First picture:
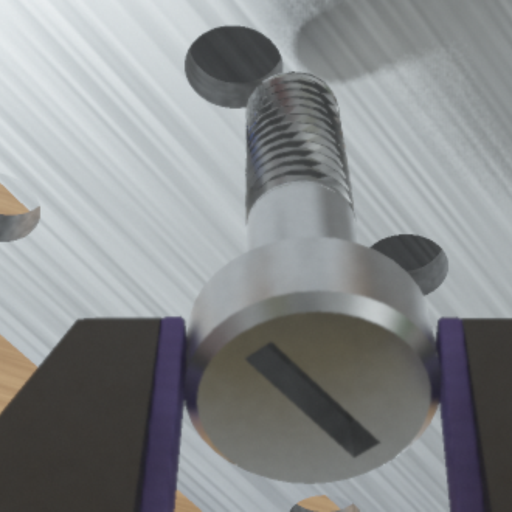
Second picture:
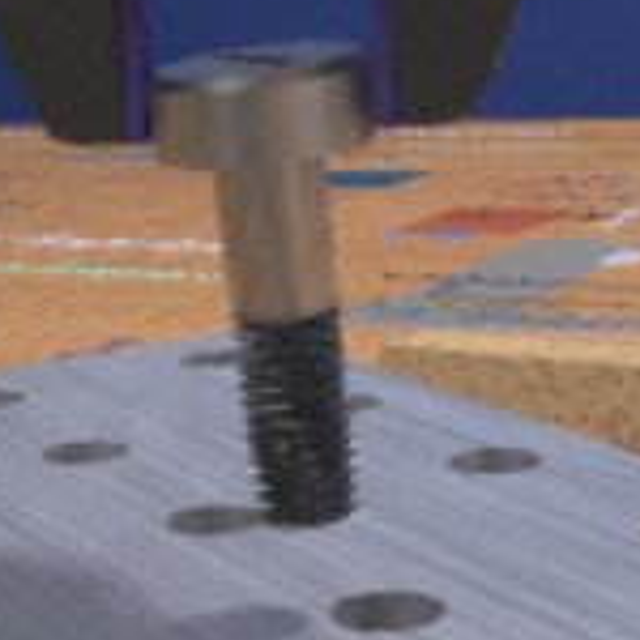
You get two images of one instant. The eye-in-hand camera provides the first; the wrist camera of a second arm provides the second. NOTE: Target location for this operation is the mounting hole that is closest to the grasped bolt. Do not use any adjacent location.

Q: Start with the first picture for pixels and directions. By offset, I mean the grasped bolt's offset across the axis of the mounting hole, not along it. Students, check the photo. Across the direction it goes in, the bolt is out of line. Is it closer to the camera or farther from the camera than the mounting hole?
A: Closer
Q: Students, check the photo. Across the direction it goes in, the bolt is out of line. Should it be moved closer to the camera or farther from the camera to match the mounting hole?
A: Farther
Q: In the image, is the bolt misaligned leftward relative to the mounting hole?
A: No
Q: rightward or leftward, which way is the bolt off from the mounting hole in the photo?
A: rightward
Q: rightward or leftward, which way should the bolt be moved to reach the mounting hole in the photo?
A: leftward
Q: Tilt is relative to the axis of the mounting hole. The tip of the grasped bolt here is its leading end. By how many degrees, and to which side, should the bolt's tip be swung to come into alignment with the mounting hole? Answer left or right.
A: 3 degrees, right
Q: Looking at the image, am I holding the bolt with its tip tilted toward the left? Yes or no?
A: Yes
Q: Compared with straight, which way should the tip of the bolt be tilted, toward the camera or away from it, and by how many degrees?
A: Toward the camera, 4°
